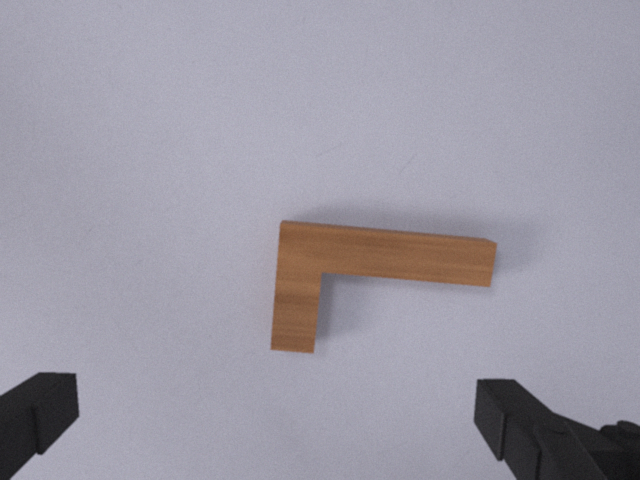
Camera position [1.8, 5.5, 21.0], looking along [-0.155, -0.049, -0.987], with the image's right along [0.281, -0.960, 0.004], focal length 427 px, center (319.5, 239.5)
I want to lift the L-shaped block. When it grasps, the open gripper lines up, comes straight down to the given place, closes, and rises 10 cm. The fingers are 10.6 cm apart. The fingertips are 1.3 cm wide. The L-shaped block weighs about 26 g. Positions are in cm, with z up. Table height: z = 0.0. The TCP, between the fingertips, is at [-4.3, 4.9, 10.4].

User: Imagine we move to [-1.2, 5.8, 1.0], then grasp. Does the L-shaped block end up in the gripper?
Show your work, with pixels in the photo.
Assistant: Open fingertips: [182, 226] and [406, 230]
Their height above the table: 1.0 cm
Way in: a finger hits the L-shaped block at [408, 235].
Answer: No

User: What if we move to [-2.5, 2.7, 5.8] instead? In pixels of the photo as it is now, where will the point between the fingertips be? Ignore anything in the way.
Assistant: [359, 305]
